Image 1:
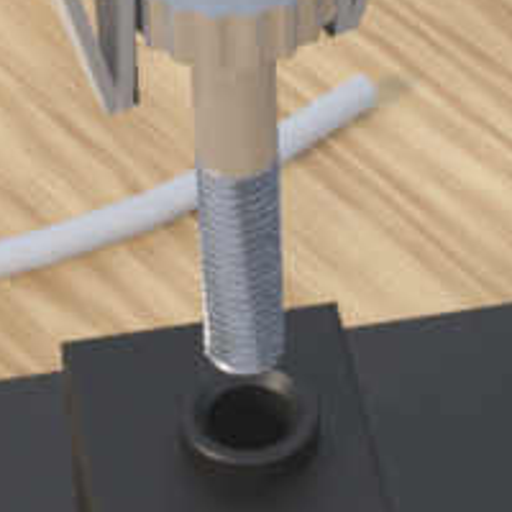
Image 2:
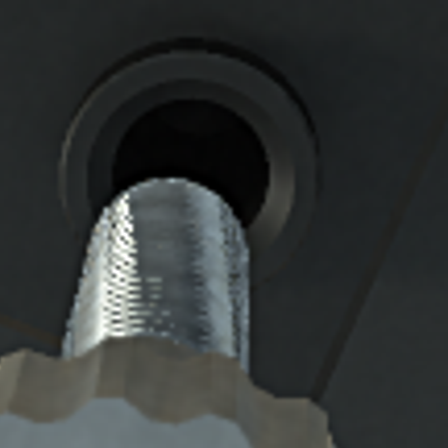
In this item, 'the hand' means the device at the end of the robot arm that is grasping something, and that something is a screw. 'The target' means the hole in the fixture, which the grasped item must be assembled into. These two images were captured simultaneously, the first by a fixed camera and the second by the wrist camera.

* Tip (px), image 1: (245, 346)
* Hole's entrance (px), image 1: (249, 408)
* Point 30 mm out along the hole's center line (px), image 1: (243, 272)
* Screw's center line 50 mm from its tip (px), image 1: (234, 101)
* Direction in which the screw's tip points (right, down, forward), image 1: [-0.02, 0.70, 0.71]
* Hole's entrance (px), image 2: (190, 181)
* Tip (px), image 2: (169, 251)
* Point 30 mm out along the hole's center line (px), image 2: (179, 280)
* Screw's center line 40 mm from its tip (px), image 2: (146, 424)
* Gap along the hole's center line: 1.61 cm
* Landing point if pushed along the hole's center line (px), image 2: (176, 200)
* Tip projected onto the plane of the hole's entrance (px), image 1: (248, 418)
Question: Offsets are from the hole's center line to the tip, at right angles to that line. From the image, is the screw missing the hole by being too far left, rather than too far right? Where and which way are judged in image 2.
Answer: Yes
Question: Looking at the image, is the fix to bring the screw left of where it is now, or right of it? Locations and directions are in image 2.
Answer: The fix is to bring it right.
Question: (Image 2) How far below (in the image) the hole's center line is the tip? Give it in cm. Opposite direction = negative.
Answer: 0.16
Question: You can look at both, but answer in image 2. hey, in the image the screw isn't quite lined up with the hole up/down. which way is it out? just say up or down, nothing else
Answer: down
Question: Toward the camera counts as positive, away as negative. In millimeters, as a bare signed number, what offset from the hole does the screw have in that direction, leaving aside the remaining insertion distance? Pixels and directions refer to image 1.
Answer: 2.0
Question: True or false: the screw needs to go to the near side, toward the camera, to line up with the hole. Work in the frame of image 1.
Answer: False
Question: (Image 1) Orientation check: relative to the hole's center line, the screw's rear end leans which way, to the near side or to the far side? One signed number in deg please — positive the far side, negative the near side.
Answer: 0
